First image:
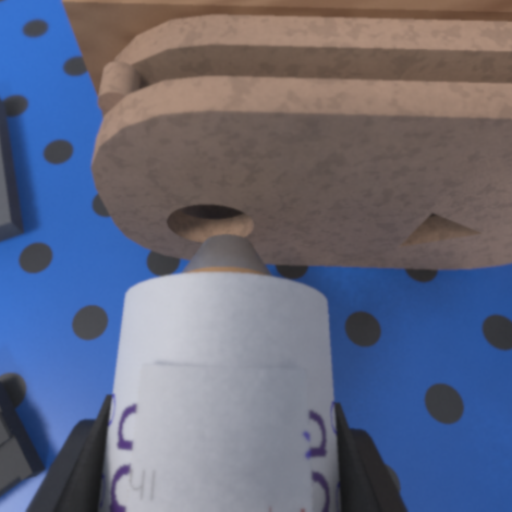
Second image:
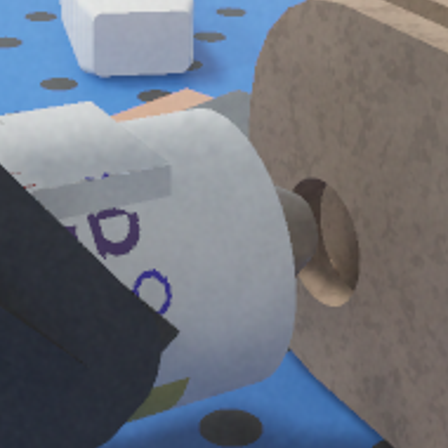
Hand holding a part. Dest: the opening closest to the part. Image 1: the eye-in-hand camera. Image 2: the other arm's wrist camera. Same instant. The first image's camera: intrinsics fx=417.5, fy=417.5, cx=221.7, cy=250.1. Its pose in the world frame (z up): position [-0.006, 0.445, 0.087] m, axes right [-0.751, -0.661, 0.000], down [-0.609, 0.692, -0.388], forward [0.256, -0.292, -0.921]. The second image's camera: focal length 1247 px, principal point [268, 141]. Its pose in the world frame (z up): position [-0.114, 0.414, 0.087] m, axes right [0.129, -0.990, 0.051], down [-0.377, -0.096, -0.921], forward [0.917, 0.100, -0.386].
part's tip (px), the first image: [227, 244]
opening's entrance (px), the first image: [210, 225]
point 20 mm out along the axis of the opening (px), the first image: [204, 337]
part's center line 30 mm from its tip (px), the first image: [221, 447]
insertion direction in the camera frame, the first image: [0.03, -0.92, 0.39]
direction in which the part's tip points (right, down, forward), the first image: [0.03, -0.92, 0.39]
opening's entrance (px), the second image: [321, 242]
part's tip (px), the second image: [298, 227]
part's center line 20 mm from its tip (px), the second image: [139, 265]
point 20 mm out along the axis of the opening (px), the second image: [172, 279]
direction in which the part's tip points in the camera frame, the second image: [0.85, -0.16, 0.51]
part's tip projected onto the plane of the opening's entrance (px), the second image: [339, 217]
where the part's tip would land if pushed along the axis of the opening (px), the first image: [228, 213]
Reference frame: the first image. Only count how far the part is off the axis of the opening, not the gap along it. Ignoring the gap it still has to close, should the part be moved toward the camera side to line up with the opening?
No
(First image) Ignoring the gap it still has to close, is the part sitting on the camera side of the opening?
Yes
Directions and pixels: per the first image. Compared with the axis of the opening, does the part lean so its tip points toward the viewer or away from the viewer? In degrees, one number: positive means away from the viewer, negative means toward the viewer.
0
